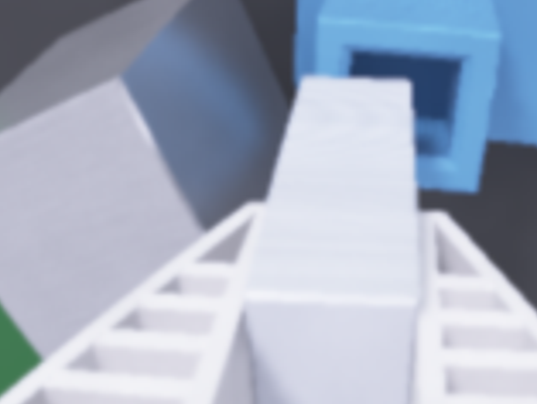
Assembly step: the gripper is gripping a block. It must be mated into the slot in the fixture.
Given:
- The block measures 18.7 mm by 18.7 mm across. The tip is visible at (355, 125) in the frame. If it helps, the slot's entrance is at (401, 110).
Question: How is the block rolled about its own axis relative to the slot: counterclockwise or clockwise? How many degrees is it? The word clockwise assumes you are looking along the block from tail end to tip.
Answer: 2 degrees counterclockwise

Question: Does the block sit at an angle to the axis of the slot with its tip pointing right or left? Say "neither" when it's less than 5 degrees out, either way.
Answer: neither

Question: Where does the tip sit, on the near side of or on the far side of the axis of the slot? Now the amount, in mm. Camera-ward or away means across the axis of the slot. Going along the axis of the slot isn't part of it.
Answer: 4 mm to the far side

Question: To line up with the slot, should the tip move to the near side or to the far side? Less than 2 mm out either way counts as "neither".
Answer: Near side
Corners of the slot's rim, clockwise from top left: (349, 54), (463, 64), (449, 163), (343, 154)
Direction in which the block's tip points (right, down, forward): [-0.05, -0.58, 0.81]
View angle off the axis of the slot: 24 degrees
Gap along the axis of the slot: 1 mm
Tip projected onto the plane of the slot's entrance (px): (355, 124)
